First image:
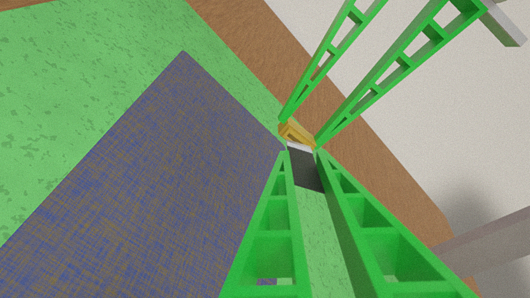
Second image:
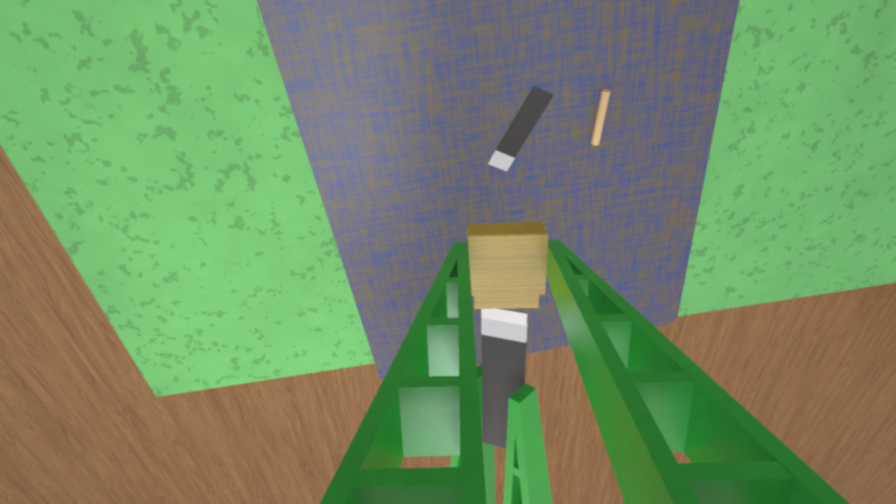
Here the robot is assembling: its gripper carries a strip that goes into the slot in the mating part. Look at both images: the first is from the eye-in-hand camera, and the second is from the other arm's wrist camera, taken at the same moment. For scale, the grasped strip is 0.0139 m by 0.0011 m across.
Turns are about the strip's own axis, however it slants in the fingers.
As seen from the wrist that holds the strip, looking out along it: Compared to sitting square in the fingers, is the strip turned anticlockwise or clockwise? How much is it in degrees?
clockwise, 20 degrees
